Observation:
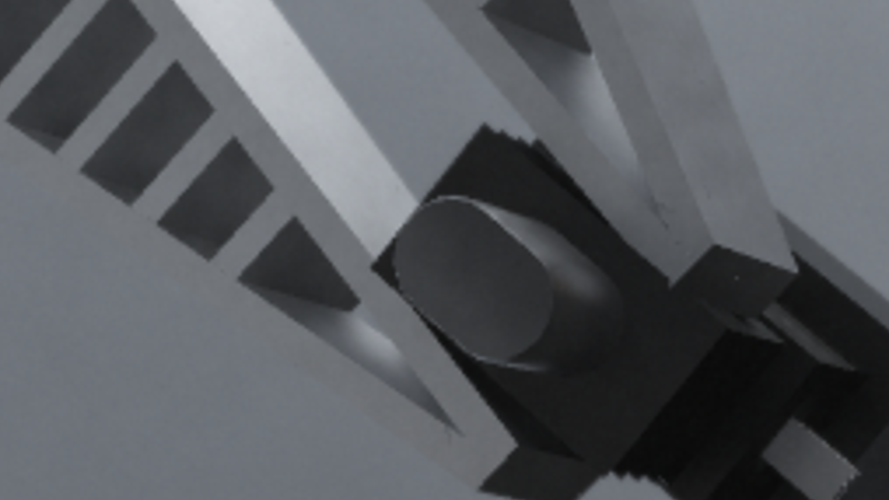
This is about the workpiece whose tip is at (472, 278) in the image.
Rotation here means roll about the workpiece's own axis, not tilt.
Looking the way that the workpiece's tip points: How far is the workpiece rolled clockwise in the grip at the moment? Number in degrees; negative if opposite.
+7.0

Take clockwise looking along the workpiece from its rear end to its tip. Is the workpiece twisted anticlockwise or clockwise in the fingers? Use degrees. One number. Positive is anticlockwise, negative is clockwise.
-7.0

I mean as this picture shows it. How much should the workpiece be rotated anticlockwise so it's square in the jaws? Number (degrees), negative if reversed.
-7.0
